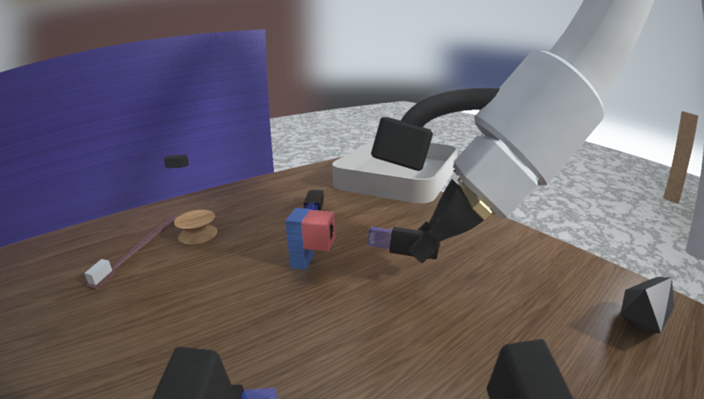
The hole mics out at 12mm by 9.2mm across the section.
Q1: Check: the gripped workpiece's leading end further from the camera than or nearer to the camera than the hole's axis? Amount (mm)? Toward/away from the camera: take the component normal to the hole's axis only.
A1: Can't tell exactly from this view: somewhere between 9.0 mm nearer and 4.0 mm further. A closer look or another angle would help.

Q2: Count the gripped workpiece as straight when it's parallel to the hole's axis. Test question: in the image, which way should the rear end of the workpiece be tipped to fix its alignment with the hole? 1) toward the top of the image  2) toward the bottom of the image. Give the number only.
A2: 1

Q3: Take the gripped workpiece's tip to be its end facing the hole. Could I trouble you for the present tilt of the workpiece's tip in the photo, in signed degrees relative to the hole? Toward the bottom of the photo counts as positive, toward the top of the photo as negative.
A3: -5°

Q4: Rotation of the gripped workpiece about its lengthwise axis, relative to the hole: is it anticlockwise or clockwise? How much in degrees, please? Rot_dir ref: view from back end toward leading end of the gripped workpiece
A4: clockwise, 10 degrees
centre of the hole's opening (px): [331, 231]
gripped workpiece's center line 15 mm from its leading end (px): [391, 239]
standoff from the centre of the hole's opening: 26.8 mm
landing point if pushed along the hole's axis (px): [330, 232]
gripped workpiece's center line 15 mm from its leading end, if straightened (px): [391, 237]
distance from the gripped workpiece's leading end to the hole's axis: 1.7 mm
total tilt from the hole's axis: 5 degrees
